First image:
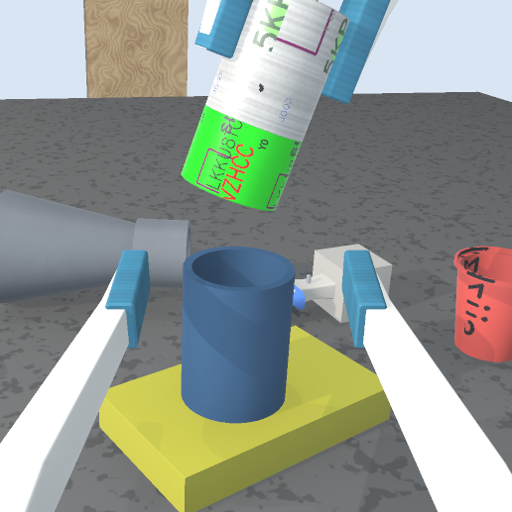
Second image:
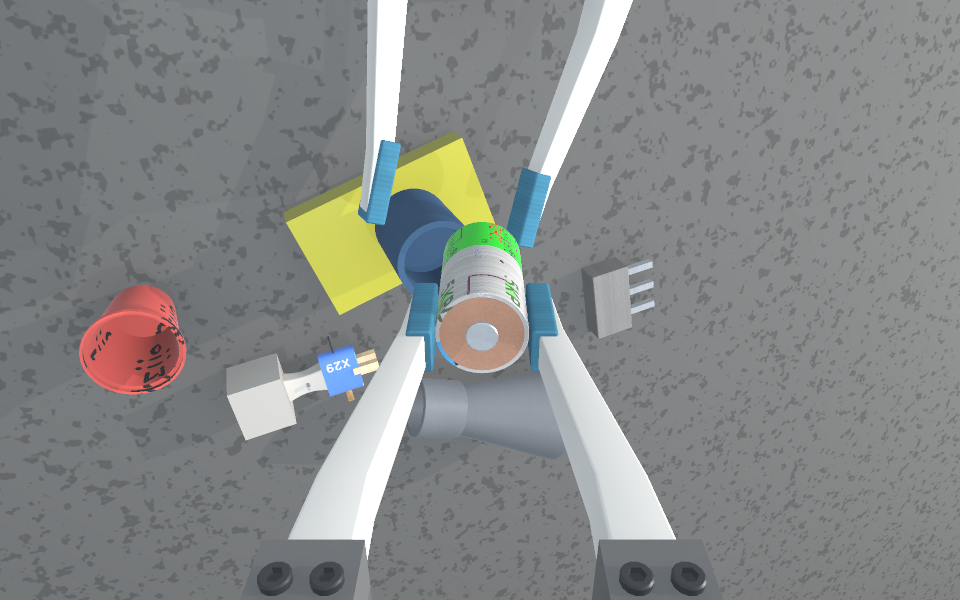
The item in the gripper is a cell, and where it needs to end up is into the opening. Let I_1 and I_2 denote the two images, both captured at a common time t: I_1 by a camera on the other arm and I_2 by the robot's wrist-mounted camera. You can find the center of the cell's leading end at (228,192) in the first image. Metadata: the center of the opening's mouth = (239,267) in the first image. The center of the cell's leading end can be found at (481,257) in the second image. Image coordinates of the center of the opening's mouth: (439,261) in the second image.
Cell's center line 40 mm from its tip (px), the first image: (284,40)
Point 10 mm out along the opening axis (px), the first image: (240,235)
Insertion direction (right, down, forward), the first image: [-0.05, 0.92, 0.40]
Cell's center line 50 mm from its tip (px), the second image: (481,335)
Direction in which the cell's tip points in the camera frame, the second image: [0.00, -0.48, 0.88]
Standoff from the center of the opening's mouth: 0.0267 m
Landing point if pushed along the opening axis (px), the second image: (458,230)
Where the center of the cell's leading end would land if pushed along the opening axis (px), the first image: (224,285)
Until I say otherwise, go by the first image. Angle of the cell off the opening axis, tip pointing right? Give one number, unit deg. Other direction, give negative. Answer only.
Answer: -18
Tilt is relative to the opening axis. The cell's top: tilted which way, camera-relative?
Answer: Away from the camera.
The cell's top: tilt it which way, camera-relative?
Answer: Toward the camera.
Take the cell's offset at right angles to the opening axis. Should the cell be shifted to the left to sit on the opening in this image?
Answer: No
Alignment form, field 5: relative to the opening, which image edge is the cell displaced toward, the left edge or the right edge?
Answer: Left edge
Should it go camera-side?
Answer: No.
